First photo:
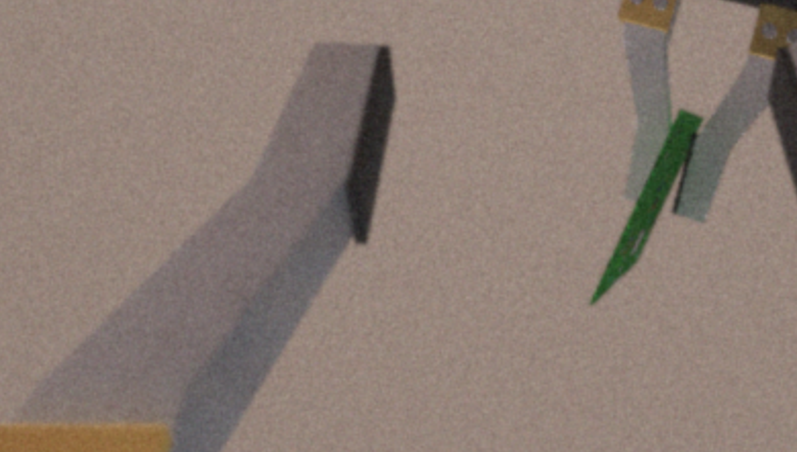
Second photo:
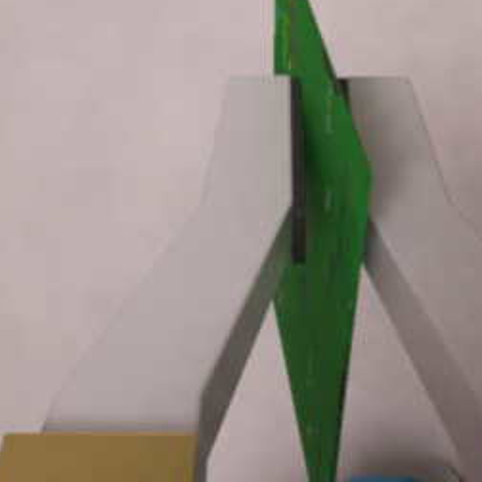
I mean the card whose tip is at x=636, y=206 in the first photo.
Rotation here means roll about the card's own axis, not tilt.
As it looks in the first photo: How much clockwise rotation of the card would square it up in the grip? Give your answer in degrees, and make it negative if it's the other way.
-10.0
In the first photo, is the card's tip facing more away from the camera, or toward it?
toward
